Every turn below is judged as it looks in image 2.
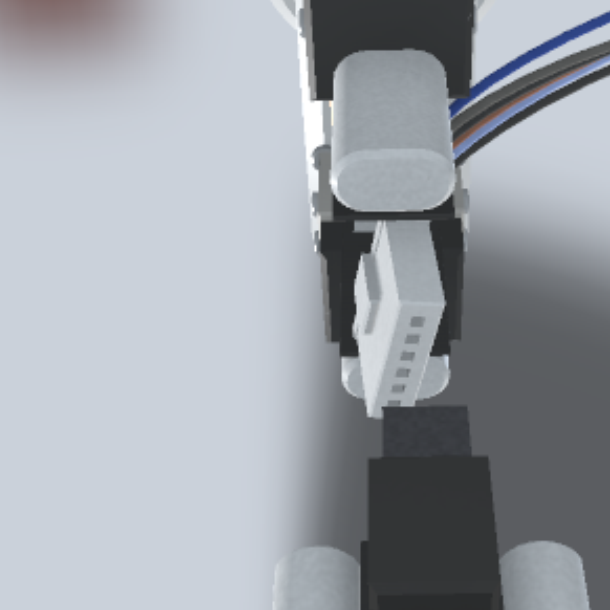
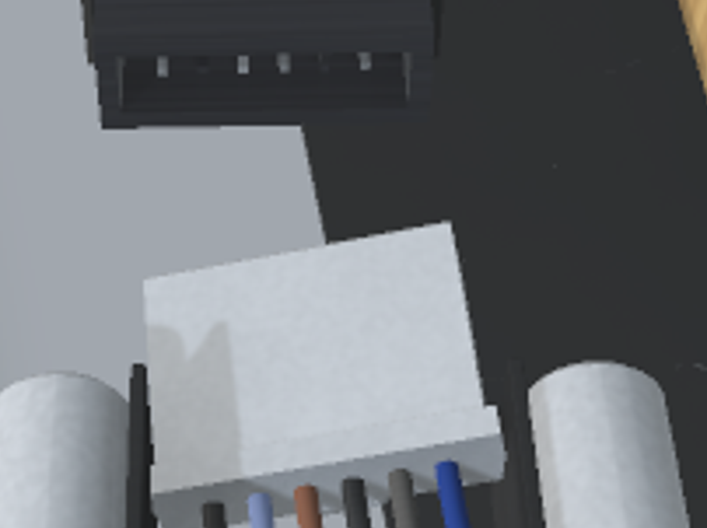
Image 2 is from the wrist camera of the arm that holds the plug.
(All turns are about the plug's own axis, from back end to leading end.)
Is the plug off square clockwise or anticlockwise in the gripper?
Anticlockwise

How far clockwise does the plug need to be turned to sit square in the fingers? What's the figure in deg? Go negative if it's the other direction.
11

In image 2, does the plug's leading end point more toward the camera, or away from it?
Away
